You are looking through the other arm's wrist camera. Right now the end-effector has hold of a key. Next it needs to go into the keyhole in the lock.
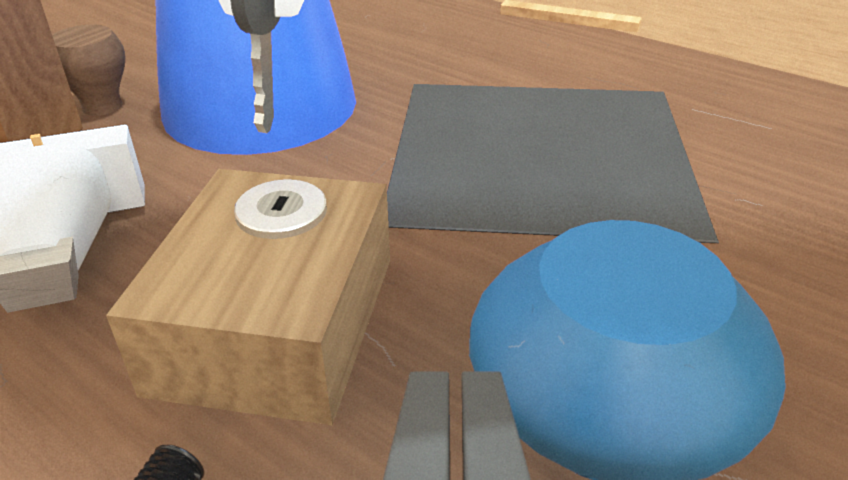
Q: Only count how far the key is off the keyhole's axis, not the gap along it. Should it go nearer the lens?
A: No
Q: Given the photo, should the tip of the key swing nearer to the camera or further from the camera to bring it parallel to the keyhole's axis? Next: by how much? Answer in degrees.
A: 8° further
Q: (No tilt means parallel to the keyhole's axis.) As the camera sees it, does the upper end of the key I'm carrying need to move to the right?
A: No
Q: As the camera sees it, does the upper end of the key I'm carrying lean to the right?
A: Yes
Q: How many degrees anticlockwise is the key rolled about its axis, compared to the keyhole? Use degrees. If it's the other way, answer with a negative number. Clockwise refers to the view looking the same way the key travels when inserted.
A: -5
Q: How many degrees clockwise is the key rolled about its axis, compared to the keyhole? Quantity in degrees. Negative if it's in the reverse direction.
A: 5
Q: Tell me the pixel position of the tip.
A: (264, 131)
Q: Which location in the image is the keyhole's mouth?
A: (280, 203)
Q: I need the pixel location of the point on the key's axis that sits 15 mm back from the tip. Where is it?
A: (262, 70)
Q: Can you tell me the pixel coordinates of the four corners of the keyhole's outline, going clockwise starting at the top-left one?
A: (279, 195), (289, 196), (280, 211), (270, 210)
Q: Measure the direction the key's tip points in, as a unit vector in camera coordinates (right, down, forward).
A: [-0.07, 0.88, 0.47]
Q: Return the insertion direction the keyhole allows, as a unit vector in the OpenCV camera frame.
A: [0.01, 0.79, 0.61]
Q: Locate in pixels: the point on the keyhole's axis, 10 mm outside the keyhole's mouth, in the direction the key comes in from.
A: (274, 171)
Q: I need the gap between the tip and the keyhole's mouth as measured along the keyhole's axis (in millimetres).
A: 22.0
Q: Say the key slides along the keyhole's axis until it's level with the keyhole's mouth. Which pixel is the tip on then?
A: (276, 205)
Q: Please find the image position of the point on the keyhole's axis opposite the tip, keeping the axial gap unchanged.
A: (268, 129)
